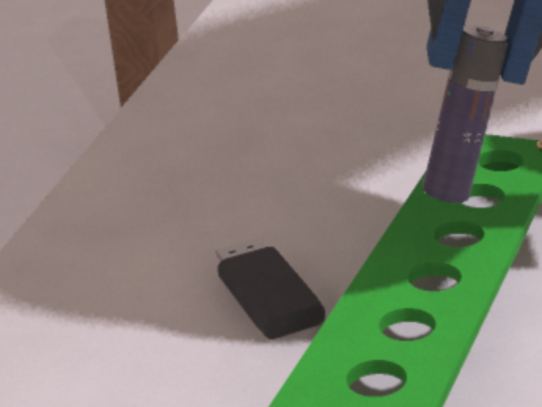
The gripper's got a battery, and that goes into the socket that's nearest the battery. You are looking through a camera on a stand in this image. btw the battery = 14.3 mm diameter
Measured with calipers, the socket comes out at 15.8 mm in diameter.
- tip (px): (445, 193)
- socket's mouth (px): (458, 233)
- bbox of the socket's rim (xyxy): [433, 220, 484, 247]
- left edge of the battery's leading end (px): (421, 188)
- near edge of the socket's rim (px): (458, 247)
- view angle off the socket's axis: 59°
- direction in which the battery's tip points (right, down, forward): [-0.22, 0.90, 0.39]
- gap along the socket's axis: 17 mm
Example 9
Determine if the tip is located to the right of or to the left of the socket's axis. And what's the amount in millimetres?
4 mm left
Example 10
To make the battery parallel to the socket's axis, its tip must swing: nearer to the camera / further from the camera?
further
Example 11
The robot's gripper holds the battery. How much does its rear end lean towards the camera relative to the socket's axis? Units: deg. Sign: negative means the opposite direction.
-6
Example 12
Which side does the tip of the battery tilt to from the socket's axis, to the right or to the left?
left
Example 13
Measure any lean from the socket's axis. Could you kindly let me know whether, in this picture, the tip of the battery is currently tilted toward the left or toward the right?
The tip is tilted toward the left.
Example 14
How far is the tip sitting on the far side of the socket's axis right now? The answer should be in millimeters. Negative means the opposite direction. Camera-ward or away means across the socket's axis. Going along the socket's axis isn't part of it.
-6
